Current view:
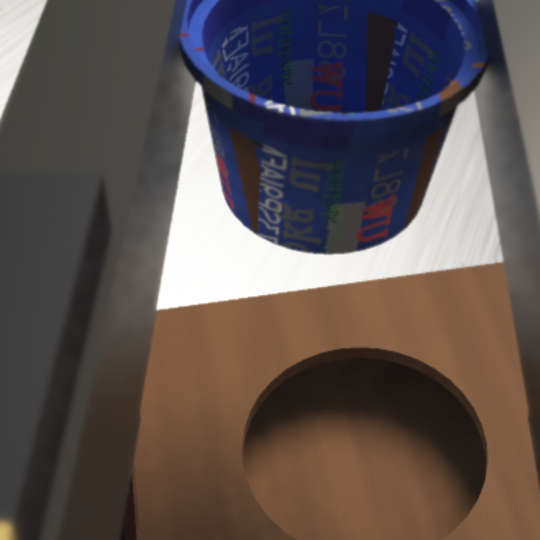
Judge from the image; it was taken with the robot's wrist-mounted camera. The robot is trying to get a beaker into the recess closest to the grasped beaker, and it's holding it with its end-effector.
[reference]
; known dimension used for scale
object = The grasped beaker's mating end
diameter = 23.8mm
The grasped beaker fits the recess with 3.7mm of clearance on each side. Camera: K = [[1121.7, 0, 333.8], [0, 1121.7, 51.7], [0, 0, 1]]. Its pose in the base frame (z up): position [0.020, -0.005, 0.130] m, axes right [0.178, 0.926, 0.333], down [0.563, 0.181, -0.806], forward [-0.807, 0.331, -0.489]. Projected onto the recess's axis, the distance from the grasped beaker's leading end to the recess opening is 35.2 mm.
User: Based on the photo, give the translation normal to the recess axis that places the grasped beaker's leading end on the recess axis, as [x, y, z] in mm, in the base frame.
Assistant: [11.5, 3.9, 1.2]
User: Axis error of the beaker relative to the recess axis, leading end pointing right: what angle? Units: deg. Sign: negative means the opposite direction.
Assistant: -2
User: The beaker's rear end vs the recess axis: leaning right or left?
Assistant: right
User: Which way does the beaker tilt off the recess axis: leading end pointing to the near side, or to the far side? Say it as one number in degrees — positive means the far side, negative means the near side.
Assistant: +1
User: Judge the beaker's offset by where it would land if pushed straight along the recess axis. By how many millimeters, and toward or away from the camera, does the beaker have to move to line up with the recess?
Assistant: 10.3 mm toward the camera.
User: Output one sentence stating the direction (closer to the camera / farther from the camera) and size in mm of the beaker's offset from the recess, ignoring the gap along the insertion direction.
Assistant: The beaker is 10.3 mm farther from the camera.
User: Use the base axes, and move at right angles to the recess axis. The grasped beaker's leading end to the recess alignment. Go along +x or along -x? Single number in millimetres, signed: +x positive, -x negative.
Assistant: +11.5
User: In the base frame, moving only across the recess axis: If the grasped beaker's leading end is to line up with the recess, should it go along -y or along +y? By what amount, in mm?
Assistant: +y, 3.9 mm
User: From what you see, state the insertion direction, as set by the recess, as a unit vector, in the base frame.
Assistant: [-0.01, 0.32, -0.95]
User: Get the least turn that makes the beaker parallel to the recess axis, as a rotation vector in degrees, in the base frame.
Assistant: [2, -1, 0]
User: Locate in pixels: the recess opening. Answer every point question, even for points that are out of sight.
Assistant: [364, 444]
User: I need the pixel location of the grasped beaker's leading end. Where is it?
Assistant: [323, 180]
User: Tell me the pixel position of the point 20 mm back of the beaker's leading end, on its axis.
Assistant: [333, 41]
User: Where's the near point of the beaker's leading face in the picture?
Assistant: [317, 254]
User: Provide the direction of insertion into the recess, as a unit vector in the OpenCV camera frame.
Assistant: [-0.02, 0.82, 0.58]
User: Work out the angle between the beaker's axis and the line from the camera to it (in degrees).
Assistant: 48°
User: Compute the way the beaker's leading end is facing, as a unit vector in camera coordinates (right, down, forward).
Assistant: [-0.06, 0.81, 0.58]
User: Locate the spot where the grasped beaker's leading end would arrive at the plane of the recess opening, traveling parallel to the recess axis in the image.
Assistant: [318, 376]
